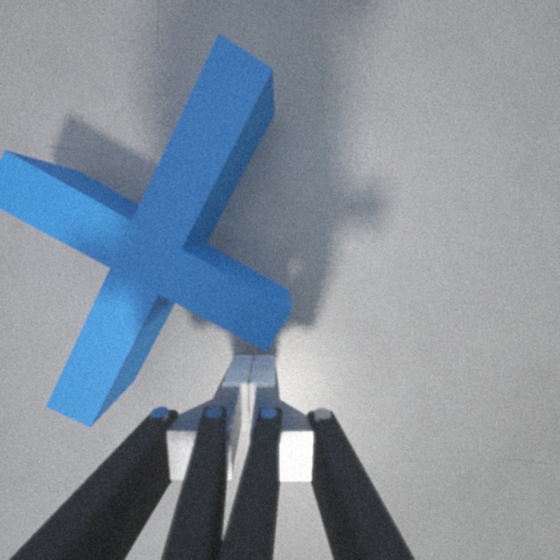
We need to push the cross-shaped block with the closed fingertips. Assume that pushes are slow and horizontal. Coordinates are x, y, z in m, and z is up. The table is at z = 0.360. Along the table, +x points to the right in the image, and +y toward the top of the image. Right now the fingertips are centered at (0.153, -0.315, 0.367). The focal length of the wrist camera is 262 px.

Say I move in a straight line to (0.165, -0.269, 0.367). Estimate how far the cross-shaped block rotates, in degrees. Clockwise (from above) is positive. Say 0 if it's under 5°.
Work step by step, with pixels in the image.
The push goes from (254, 374) to (281, 267).
In the image, it goes mostly up.
The center of mass is at (165, 254). Projected to the push's height, it's at (173, 252).
The push's line passes right of the center of mass.
Pushing up, right of the center of mass, turns it counterclockwise.
Answer: -28

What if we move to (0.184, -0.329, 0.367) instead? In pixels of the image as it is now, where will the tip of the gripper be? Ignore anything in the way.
(325, 403)

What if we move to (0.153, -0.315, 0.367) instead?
(254, 375)

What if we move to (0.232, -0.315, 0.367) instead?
(438, 374)

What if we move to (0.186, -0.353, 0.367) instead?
(326, 450)
